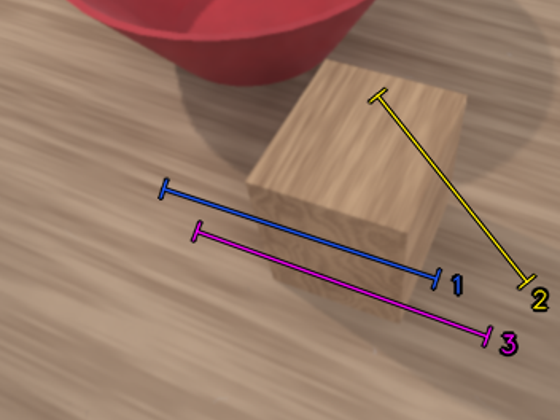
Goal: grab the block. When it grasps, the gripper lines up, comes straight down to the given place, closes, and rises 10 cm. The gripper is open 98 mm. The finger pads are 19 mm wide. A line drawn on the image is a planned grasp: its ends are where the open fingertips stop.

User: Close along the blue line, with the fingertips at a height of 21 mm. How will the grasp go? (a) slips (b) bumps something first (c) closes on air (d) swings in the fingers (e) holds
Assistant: e
